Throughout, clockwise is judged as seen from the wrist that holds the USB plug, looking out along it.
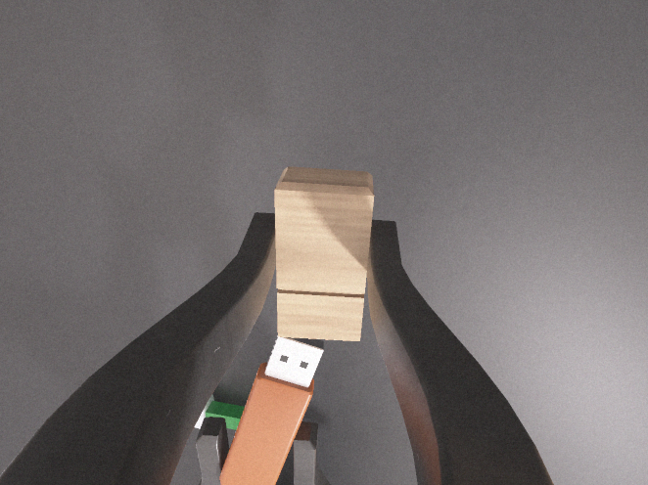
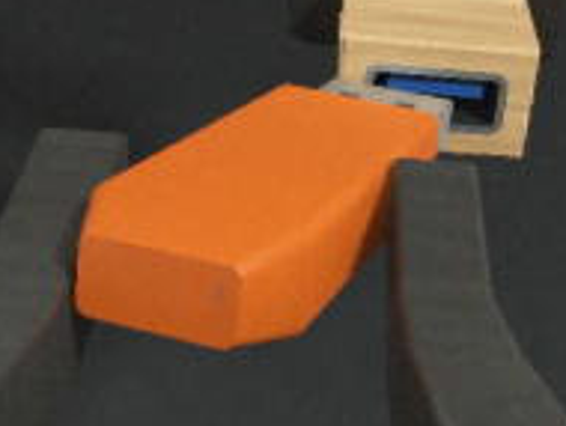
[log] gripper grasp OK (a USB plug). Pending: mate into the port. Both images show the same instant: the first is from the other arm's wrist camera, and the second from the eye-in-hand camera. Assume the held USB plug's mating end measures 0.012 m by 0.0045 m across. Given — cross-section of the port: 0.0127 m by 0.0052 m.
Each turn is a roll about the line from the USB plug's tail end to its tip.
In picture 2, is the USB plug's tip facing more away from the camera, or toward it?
away
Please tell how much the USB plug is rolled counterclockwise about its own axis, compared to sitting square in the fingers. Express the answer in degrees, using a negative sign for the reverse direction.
-2
